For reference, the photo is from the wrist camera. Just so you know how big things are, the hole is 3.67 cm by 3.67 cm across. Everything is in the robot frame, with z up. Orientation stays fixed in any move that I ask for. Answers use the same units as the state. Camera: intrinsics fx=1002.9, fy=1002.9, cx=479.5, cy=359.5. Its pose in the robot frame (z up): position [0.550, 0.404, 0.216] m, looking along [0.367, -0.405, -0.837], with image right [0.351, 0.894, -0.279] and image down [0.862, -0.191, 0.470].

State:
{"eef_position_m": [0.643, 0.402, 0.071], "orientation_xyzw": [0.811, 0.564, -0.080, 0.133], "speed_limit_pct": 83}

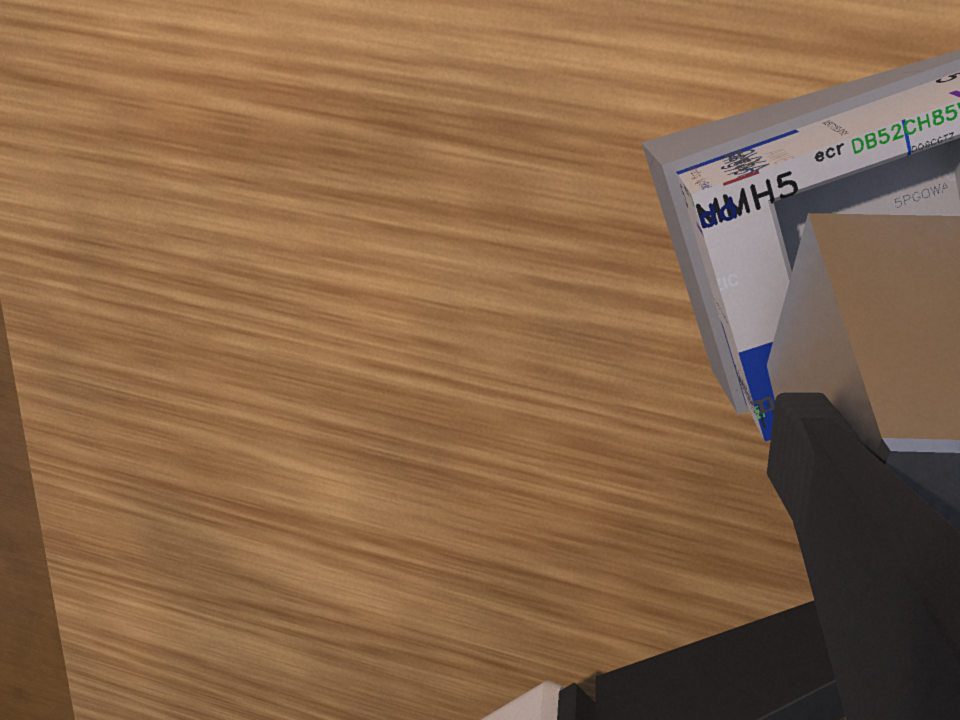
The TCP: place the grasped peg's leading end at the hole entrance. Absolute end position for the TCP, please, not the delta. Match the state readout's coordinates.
[0.641, 0.405, 0.063]
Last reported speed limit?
83%
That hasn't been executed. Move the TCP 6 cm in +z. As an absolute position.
[0.643, 0.402, 0.131]
